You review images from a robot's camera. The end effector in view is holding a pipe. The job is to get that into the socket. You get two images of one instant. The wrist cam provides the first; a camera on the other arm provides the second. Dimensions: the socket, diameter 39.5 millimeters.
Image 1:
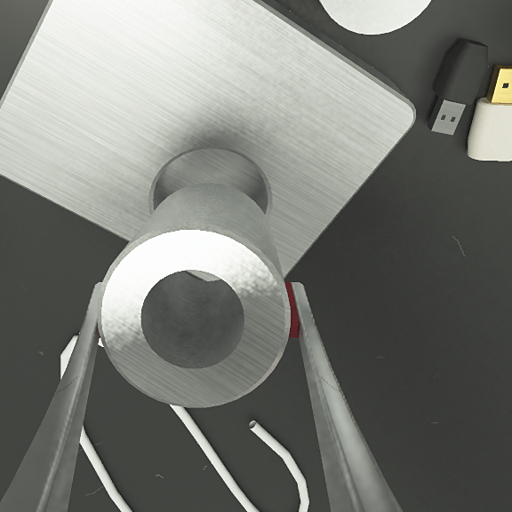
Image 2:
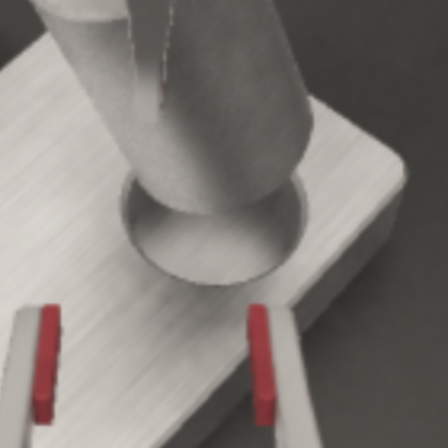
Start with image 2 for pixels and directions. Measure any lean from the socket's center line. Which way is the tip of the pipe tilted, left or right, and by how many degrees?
Right, 19 degrees

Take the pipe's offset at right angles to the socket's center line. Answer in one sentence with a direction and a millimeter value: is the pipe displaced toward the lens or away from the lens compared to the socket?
It is displaced 1.1 mm toward the lens.

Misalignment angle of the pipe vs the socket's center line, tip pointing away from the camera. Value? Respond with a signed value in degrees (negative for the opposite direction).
3

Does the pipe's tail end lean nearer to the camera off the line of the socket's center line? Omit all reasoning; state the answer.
Yes
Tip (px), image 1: [208, 247]
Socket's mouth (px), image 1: [210, 203]
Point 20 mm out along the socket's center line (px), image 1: [211, 233]
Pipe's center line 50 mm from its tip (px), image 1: [197, 299]
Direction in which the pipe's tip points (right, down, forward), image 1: [0.07, -0.19, 0.98]
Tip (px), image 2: [220, 131]
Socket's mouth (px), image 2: [214, 204]
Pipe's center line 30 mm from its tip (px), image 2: [177, 44]
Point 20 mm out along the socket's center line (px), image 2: [220, 153]
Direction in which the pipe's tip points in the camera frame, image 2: [0.30, 0.52, 0.80]
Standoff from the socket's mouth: 29.2 mm
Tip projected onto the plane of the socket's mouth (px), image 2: [212, 208]
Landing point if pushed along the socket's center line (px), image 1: [207, 202]

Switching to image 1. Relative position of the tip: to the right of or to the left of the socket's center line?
Left

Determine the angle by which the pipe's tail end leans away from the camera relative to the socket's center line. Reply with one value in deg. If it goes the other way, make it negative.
-19

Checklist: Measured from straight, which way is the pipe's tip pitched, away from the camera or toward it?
The tip is pitched 19° away from the camera.
